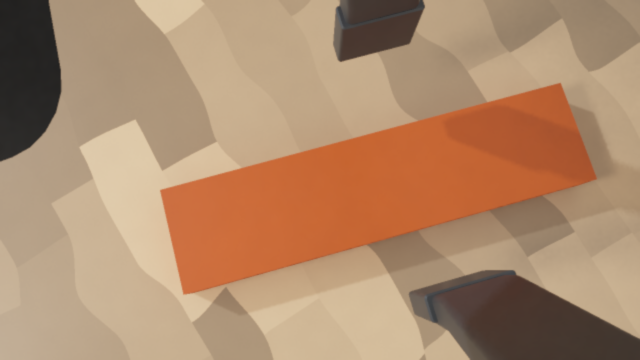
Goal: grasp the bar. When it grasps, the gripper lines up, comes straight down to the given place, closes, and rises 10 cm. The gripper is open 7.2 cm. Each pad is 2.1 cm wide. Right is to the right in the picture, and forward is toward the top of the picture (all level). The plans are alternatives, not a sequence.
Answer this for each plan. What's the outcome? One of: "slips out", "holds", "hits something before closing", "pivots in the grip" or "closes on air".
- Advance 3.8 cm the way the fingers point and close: holds
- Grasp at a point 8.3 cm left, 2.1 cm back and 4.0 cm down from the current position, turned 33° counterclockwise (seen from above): slips out
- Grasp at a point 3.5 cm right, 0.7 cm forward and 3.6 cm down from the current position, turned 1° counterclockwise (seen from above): holds
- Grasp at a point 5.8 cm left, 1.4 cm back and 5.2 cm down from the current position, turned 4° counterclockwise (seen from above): hits something before closing
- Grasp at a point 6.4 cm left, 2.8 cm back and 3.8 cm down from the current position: holds
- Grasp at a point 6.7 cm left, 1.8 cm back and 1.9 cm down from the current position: closes on air
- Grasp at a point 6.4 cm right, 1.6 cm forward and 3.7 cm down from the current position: holds
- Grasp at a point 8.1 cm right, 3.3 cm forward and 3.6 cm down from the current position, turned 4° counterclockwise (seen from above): closes on air
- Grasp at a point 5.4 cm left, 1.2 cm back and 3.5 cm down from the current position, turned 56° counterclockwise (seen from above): hits something before closing
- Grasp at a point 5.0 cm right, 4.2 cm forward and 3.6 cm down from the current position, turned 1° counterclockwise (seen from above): hits something before closing
